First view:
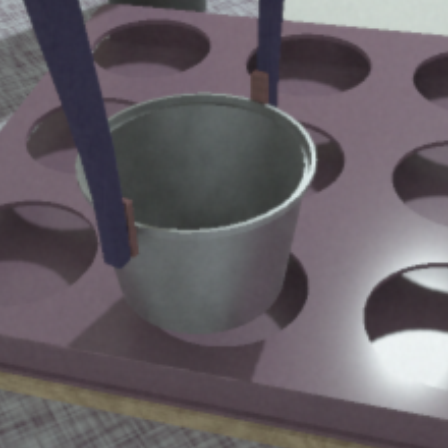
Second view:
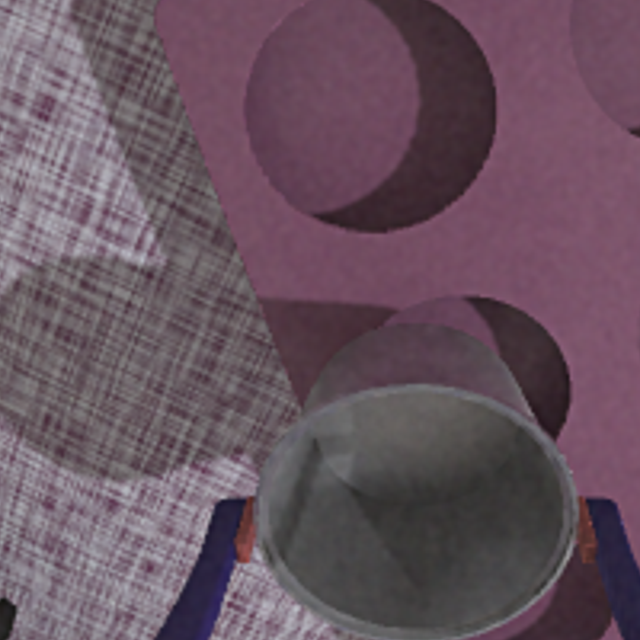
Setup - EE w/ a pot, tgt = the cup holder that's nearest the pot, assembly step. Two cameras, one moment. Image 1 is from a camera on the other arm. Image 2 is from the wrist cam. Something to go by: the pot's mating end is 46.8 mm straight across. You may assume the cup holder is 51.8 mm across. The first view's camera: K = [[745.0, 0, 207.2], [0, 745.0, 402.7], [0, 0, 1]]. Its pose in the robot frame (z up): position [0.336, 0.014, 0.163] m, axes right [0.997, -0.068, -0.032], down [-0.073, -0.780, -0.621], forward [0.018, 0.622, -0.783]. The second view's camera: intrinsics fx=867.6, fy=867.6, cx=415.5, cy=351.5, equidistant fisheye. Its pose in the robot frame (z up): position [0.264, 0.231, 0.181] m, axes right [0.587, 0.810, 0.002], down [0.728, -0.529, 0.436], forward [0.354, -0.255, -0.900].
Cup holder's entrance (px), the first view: [223, 284]
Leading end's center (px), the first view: [201, 274]
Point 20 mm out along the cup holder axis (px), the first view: [222, 231]
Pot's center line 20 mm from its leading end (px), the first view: [198, 218]
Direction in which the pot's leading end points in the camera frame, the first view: [0.03, 0.62, 0.78]
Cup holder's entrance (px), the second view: [459, 399]
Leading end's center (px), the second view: [415, 420]
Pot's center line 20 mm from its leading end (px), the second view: [415, 471]
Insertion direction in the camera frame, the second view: [0.00, -0.44, 0.90]
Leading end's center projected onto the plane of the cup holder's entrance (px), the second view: [415, 396]
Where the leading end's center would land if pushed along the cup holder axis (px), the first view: [203, 303]
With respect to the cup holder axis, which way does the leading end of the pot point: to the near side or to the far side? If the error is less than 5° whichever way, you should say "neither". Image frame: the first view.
neither
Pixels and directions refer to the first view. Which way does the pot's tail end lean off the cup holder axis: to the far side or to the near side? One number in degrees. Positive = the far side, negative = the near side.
0
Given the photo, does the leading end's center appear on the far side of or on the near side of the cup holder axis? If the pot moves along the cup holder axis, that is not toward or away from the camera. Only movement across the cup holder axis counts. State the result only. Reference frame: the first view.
Near side
